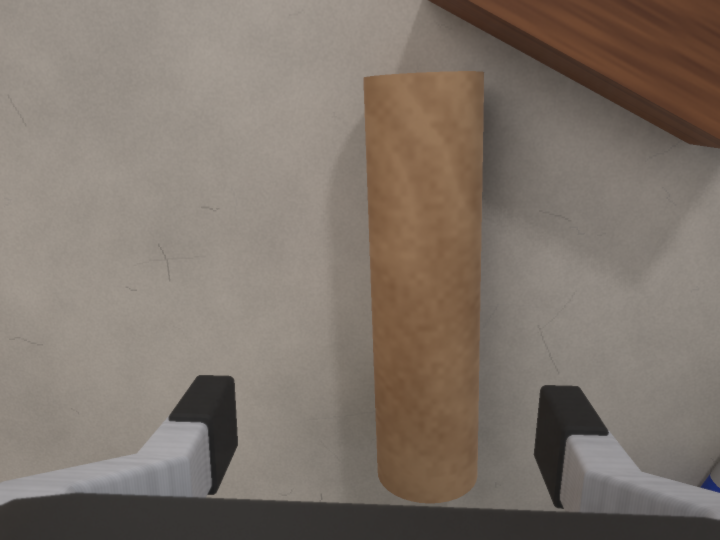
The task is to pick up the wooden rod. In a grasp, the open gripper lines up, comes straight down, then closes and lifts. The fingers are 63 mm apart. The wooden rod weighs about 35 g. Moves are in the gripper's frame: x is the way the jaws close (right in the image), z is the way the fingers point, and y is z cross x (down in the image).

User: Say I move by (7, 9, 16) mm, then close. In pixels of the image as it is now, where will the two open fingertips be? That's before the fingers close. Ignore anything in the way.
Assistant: (283, 413) and (546, 421)

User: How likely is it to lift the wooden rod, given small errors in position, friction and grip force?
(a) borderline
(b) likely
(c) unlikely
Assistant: c
